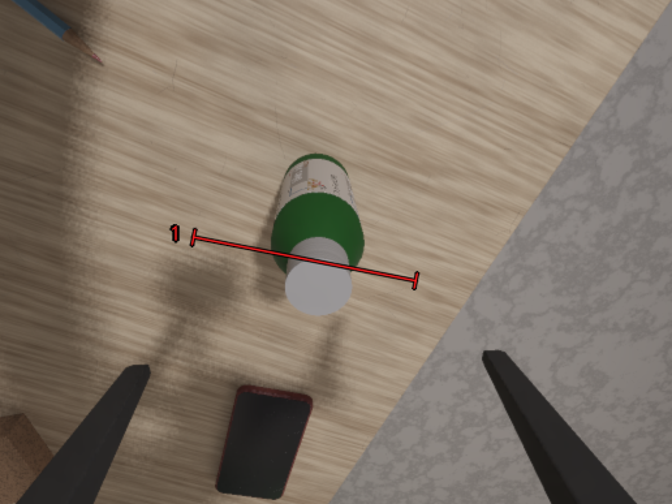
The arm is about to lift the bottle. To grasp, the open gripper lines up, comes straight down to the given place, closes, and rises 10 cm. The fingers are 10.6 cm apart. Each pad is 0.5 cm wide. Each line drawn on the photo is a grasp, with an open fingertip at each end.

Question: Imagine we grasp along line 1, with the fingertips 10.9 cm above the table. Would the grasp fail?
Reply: No.
